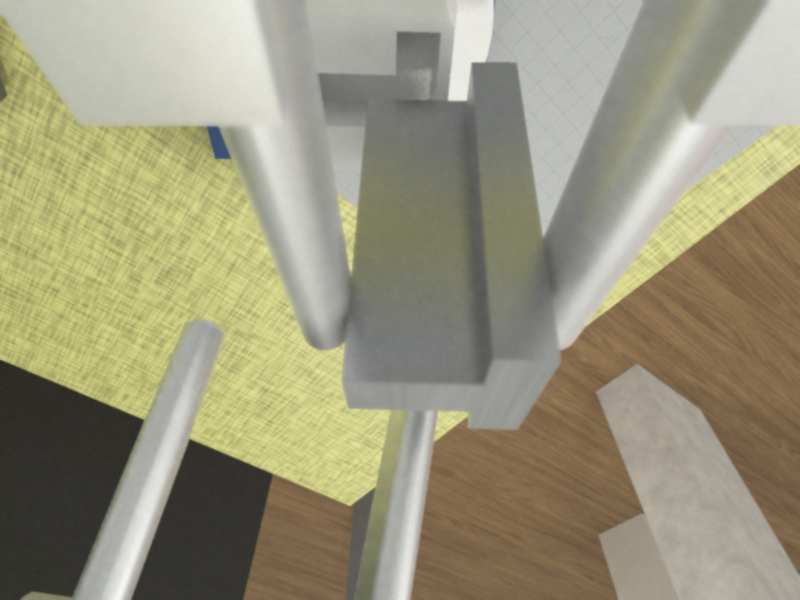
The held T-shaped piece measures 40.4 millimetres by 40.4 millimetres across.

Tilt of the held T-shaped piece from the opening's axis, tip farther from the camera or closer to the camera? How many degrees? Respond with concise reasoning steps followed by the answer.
If it were straight, the held T-shaped piece would be seen about 27° from end-on
It's seen about 40° from end-on
Its rear end leans 40 - 27 = 13° farther from the camera, so its tip points closer to the camera
Final answer: 13° closer
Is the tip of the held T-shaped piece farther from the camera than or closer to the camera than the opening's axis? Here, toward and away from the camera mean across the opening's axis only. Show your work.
Tip at (436, 123), opening at (369, 101)
Gap along the axis ≈ 7.4 mm
Pushed straight in, it lands at (435, 112)
Its miss has a component of 8.9 px farther from the camera
Scale that way ≈ 3.15 px/mm
Offset = 8.9 / 3.15 = 2.8 mm
Final answer: farther
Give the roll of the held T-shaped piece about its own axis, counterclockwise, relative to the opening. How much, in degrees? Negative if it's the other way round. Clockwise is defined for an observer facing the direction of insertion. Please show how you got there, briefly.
Across its tip, its midline runs from (369, 122) to (504, 124)
Matched to the opening, that would run from (369, 120) to (503, 125)
So it's rolled about 2° counterclockwise
Final answer: 2
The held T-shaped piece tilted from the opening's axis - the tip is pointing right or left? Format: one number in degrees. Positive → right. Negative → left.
1
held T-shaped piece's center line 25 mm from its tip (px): (437, 184)
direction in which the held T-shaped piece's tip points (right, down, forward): [0.03, -0.85, 0.52]
